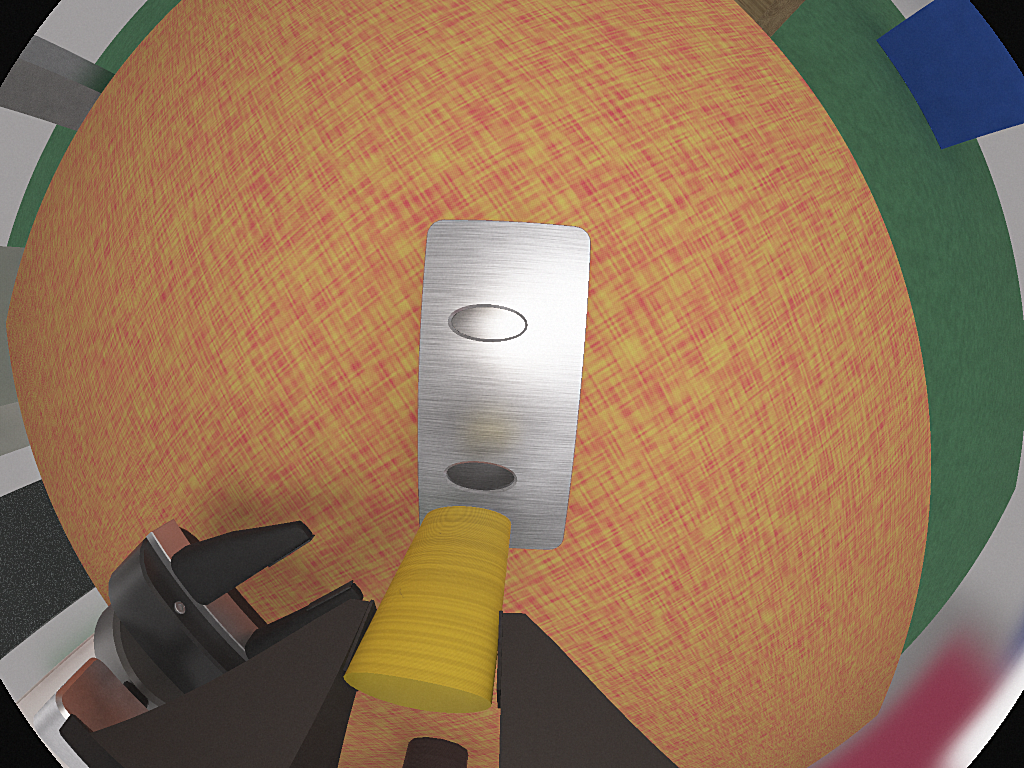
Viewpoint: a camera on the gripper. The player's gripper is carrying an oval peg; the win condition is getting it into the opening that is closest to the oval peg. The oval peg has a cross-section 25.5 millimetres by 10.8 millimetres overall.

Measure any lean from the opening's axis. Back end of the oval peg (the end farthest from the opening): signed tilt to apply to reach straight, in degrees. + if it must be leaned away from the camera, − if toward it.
-2°
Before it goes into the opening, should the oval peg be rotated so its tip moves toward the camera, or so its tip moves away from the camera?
It should be rotated so its tip moves away from the camera.
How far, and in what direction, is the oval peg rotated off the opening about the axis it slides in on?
3 degrees counterclockwise
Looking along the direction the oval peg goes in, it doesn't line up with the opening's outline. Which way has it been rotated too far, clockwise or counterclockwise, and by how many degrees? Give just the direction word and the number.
counterclockwise 3
